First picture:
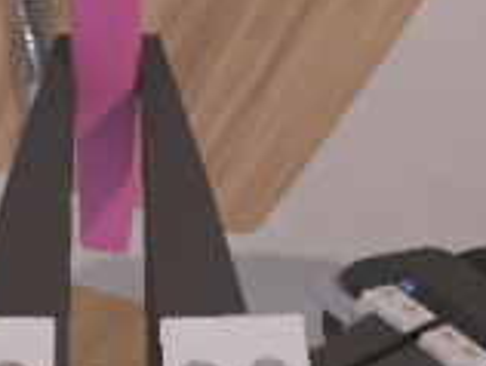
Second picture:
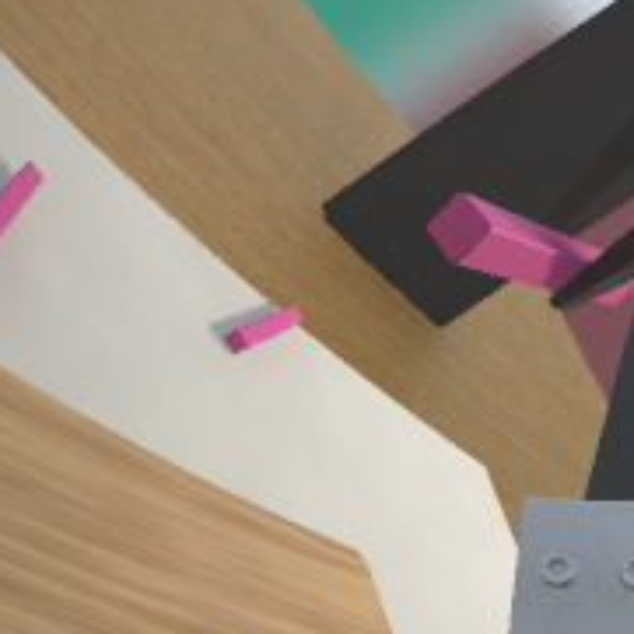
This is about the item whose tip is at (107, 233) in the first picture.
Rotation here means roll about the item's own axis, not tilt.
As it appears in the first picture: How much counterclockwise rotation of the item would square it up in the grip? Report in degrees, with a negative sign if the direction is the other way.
9

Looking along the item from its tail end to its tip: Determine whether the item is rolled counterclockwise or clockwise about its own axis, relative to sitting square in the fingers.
Clockwise

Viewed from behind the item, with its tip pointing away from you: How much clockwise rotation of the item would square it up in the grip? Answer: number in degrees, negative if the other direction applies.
-9

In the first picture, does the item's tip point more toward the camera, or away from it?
Away
